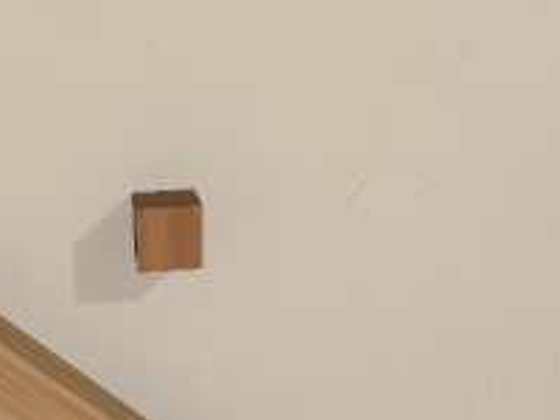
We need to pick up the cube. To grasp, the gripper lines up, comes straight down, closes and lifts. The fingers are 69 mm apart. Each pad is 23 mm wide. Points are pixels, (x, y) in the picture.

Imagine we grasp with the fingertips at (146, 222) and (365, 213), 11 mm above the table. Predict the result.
A finger hits the cube on the way in.
